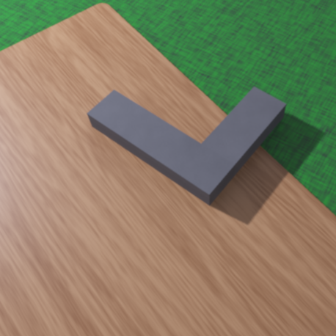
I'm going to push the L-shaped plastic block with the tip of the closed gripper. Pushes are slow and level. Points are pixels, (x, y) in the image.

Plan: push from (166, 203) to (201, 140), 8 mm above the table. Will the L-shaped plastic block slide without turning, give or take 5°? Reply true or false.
false
